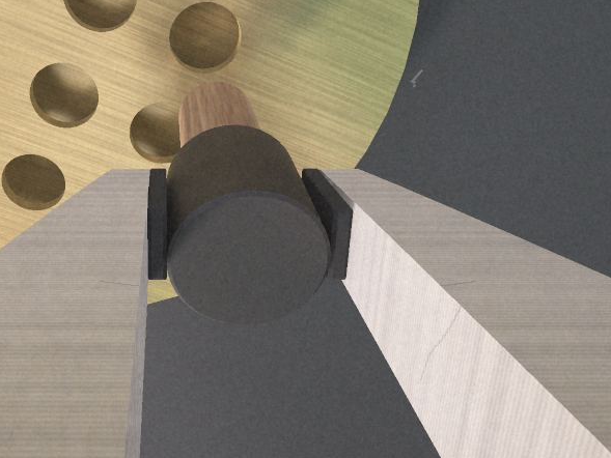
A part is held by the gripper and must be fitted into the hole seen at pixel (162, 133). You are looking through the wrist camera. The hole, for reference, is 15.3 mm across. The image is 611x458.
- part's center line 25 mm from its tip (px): [227, 171]
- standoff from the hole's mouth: 11.3 mm
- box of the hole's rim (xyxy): [129, 102, 195, 163]
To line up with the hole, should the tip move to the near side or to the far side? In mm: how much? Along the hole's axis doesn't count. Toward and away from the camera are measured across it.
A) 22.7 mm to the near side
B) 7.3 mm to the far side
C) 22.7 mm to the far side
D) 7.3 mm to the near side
B
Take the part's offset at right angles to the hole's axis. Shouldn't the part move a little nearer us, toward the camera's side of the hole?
No
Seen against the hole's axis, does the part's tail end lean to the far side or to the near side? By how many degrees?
0°
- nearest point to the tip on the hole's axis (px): [162, 154]
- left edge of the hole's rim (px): [129, 136]
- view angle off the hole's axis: 23°
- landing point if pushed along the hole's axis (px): [211, 98]
